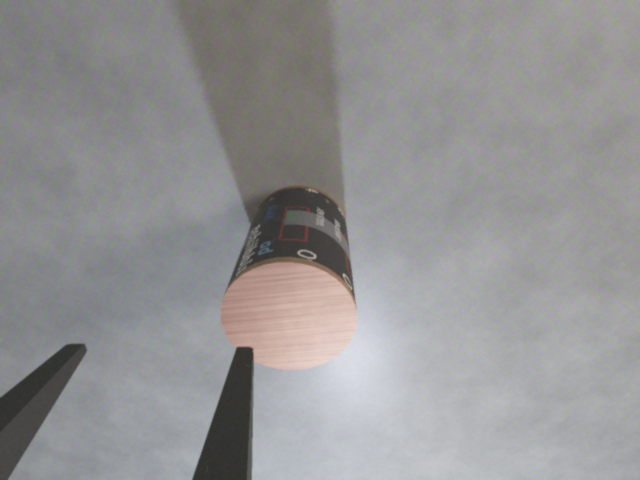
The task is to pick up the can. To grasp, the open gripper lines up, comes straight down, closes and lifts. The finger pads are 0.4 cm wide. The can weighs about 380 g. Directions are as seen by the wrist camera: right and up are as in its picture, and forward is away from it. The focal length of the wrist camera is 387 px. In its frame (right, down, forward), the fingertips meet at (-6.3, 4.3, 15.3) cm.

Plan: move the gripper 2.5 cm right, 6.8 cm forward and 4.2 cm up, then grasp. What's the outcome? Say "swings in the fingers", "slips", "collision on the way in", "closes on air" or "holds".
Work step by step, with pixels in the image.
Open fingertips: (201, 241) and (306, 243)
Their height above the table: 8.0 cm
Way in: a finger hits the can at (304, 268).
Answer: collision on the way in

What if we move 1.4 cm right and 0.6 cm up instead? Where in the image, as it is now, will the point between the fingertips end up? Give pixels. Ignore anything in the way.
(196, 334)

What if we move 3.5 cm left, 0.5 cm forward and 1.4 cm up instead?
(81, 310)

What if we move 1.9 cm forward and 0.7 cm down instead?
(178, 352)

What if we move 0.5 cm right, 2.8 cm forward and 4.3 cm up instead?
(196, 239)

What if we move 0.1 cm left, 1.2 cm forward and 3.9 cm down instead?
(170, 430)

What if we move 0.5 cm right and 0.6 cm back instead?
(170, 352)

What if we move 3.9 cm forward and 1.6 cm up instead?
(193, 294)

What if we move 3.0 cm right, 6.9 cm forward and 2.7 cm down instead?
(263, 362)
